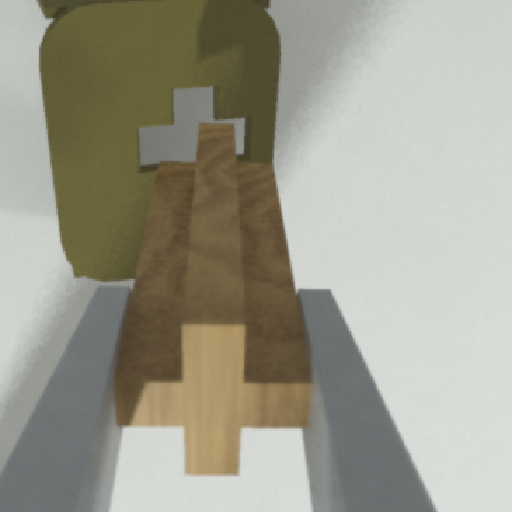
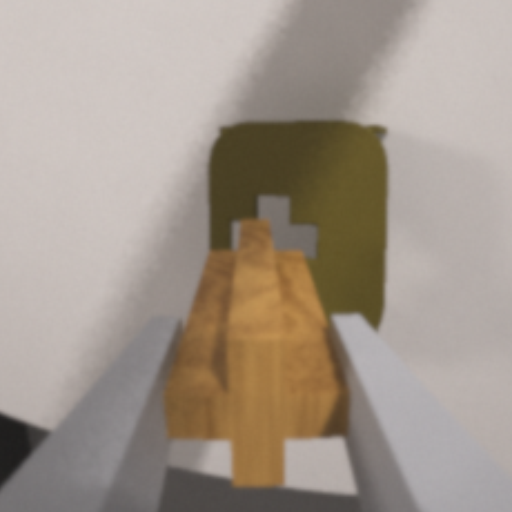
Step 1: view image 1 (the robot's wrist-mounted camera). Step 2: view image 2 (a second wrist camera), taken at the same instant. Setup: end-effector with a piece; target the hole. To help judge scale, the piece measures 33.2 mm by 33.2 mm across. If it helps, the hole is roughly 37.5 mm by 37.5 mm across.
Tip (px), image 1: (215, 178)
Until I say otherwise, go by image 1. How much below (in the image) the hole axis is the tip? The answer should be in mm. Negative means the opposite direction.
-2.7
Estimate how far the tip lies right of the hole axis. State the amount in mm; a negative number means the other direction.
-3.1
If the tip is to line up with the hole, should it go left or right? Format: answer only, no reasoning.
Right
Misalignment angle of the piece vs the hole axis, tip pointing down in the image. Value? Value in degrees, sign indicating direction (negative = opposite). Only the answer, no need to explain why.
+4
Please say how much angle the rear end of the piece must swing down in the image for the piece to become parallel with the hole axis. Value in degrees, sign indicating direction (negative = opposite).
+4
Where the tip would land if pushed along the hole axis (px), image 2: (279, 247)
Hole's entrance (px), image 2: (272, 240)
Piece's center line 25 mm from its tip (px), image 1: (215, 214)
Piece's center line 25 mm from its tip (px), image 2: (255, 286)
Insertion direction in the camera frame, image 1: [-0.32, -0.55, 0.77]
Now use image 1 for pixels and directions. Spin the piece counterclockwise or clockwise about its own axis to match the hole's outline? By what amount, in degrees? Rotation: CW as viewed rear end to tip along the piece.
0°
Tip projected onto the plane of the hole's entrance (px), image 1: (186, 137)
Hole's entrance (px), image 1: (195, 144)
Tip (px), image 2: (255, 264)
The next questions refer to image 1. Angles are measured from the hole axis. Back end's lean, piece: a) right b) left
b
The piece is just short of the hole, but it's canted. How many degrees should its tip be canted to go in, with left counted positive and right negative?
+18°
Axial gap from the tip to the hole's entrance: 31.9 mm
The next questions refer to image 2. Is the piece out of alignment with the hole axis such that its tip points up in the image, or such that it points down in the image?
Up
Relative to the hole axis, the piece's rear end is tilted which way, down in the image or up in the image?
Down
